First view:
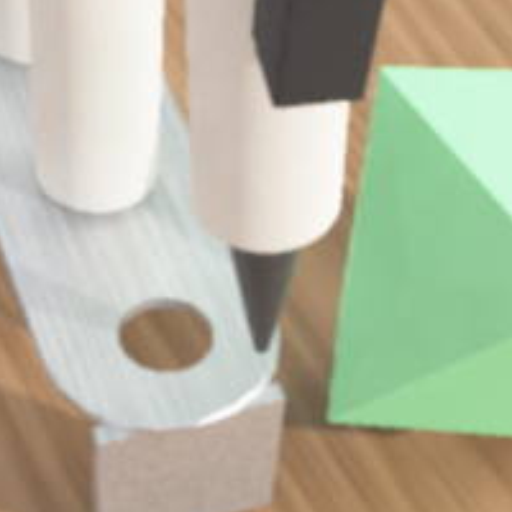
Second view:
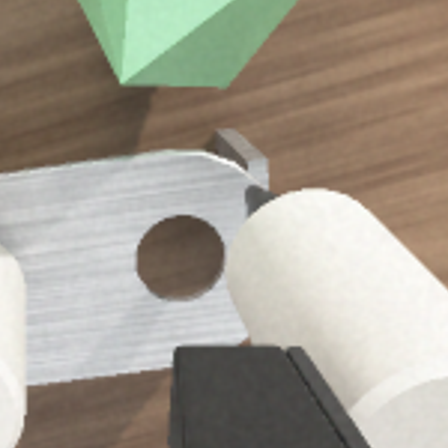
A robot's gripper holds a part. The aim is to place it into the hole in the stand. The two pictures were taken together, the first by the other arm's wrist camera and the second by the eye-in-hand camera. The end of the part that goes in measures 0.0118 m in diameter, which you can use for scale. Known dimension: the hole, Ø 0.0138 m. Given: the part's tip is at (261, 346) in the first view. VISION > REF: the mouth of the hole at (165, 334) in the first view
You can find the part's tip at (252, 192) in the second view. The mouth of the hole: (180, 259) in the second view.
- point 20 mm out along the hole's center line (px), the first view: (169, 237)
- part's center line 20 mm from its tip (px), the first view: (264, 248)
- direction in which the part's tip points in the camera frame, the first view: [0.00, 0.52, 0.85]
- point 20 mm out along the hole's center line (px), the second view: (201, 303)
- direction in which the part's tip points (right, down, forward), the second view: [0.00, -0.43, 0.90]
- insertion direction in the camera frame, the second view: [0.00, -0.38, 0.92]
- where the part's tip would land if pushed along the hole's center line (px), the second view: (244, 183)
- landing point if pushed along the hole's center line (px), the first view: (258, 372)
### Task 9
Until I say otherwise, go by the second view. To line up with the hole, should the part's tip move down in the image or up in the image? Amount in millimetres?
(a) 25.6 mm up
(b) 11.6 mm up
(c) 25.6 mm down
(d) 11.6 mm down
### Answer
d
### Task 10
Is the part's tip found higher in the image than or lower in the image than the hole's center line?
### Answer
higher
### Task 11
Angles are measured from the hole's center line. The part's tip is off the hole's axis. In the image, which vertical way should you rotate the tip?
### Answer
Down
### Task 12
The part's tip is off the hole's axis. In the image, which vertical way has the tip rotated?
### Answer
Up
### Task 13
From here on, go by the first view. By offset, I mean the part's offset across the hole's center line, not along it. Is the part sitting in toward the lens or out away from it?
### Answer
in
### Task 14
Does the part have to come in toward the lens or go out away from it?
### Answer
out
